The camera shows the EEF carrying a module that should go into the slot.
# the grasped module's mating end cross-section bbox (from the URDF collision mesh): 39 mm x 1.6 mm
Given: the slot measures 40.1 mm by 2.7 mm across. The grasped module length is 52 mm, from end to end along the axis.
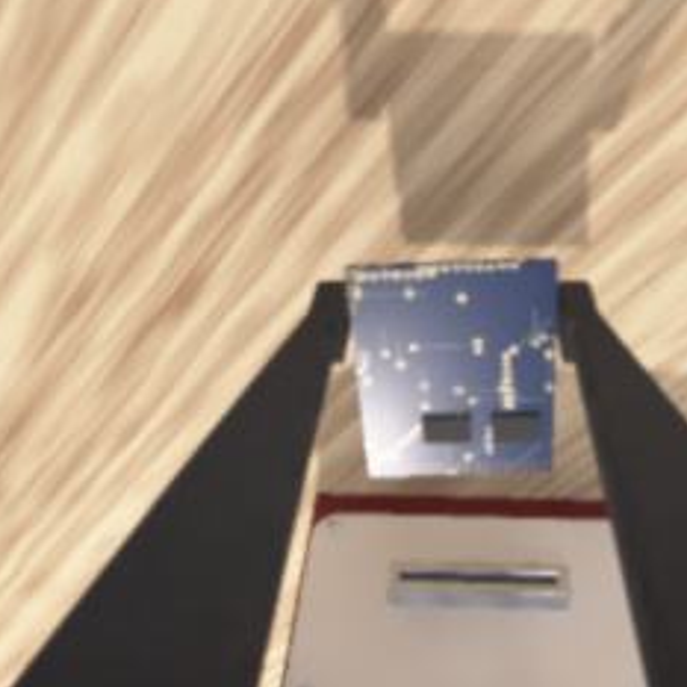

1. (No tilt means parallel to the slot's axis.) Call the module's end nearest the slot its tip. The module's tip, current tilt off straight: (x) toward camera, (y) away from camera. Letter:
x
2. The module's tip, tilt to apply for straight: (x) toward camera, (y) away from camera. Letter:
y
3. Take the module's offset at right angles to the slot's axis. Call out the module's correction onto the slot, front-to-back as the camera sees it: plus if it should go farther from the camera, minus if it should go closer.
+6 mm
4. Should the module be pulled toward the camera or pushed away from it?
pushed
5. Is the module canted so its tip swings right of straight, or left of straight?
Right
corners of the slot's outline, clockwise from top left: (400, 569), (556, 574), (557, 583), (399, 579)
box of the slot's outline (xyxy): [399, 569, 557, 583]
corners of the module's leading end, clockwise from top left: (371, 471), (551, 466), (552, 472), (370, 477)
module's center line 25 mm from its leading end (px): (456, 380)
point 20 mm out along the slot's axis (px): (478, 530)
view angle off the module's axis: 45.5 degrees
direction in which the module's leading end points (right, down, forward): [0.04, 0.83, 0.56]
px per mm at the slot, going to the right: 3.9
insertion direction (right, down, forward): [0.01, 0.76, 0.66]
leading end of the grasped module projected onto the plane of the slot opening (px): (461, 598)
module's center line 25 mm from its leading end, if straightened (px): (460, 391)
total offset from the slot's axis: 7 mm
